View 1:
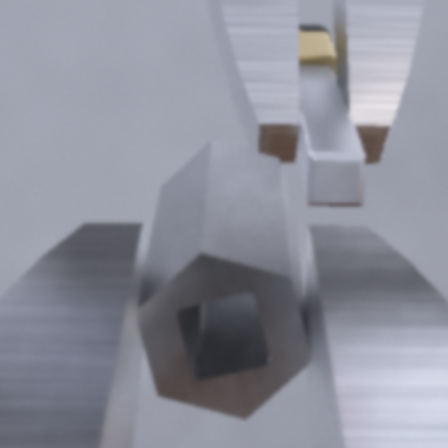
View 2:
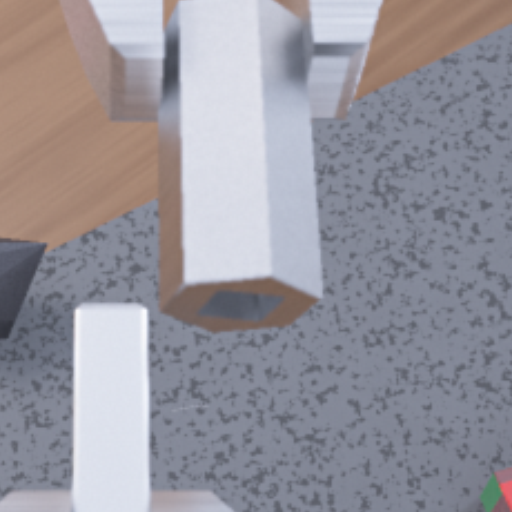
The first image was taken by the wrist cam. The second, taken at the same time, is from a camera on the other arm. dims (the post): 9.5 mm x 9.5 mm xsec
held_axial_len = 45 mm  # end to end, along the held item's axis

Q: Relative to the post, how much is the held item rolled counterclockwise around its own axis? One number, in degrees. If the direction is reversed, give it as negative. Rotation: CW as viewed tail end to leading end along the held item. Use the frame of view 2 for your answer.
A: +15
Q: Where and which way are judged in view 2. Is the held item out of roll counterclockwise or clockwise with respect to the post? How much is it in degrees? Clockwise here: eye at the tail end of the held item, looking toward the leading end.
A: 15° counterclockwise
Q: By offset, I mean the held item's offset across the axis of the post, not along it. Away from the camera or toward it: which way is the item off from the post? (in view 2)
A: away
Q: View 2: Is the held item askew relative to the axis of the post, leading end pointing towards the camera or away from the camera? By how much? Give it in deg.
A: 0°
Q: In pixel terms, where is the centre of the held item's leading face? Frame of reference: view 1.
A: (228, 204)
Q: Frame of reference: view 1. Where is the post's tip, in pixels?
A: (336, 181)
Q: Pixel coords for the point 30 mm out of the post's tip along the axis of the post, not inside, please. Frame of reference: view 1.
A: (356, 255)
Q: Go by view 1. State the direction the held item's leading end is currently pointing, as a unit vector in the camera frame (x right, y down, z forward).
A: [0.01, -0.18, 0.98]
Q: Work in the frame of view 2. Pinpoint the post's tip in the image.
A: (111, 314)
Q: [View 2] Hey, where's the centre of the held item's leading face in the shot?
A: (240, 306)
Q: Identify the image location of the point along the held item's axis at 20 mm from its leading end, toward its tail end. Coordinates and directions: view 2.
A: (234, 178)
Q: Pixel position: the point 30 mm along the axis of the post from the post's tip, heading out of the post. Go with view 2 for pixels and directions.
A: (111, 121)
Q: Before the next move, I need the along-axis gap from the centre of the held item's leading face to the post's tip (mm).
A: 2.4
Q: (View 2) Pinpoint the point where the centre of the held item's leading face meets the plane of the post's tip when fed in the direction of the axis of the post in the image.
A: (240, 322)
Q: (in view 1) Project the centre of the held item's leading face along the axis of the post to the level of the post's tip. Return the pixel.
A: (228, 199)
